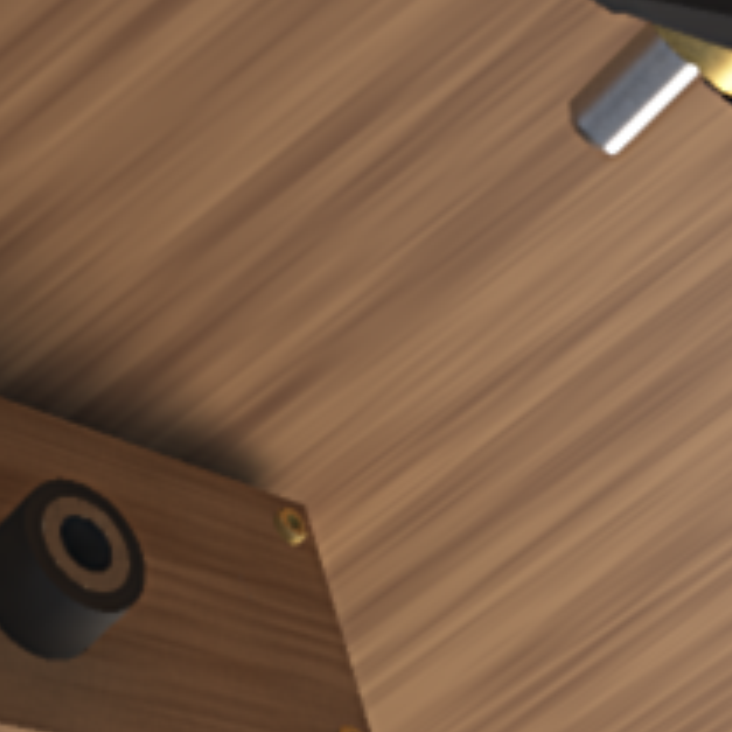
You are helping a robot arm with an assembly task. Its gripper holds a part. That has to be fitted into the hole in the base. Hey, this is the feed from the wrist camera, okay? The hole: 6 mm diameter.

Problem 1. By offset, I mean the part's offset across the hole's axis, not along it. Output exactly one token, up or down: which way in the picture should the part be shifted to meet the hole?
up
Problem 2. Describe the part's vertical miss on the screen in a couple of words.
Too far down
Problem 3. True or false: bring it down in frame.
False
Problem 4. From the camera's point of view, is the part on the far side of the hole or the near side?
The near side
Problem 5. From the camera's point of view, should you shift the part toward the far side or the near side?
The far side
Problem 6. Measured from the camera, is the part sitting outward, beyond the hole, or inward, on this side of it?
Inward
